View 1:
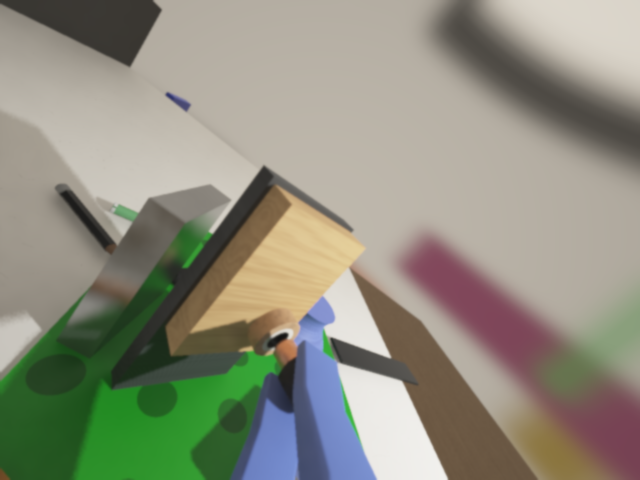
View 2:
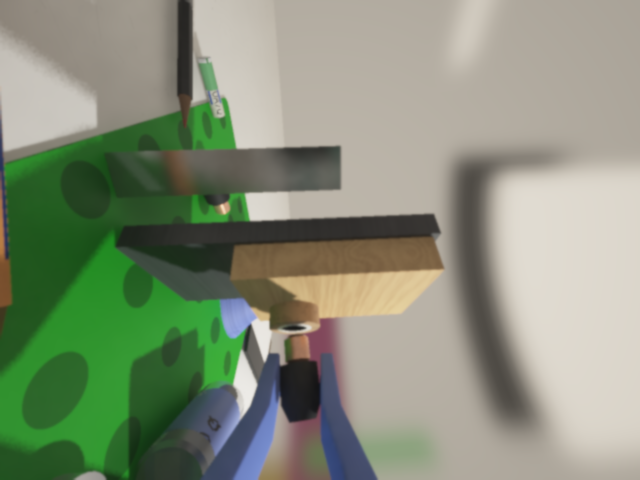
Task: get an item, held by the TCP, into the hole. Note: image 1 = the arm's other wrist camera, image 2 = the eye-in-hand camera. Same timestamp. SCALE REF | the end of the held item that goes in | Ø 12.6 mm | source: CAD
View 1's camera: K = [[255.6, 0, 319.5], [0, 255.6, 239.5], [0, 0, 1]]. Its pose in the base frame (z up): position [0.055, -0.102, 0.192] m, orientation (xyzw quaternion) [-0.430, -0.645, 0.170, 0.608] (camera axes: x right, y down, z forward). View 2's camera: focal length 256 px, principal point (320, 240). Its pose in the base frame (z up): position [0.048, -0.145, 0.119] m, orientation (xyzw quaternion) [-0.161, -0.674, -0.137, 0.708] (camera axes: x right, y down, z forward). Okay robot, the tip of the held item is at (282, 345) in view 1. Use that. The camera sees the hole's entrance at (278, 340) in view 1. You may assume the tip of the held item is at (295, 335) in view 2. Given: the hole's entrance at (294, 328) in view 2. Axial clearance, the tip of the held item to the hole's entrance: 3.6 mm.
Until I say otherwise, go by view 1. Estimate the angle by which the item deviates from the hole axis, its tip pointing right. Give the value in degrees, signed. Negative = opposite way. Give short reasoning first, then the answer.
Tip at (282, 345)
10 mm back along its center line: (291, 360)
If it were straight, that would be at (290, 361)
The difference has a component of 1.2 px right
At about 2.06 px/mm, that's 1.2 / 2.06 = 0.6 mm
Its back end leans asin(0.6 / 10) = 3° that way, so its tip points left
=> -3
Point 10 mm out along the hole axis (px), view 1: (286, 356)
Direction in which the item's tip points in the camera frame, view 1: [-0.56, -0.54, 0.63]
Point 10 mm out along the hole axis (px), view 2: (294, 348)
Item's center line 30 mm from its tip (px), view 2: (301, 402)
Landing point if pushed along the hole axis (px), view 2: (295, 328)
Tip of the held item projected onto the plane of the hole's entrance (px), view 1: (279, 339)
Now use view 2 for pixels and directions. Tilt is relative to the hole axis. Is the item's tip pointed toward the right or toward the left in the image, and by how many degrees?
Toward the left, 5°
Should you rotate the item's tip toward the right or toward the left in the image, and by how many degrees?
Toward the right, 5°
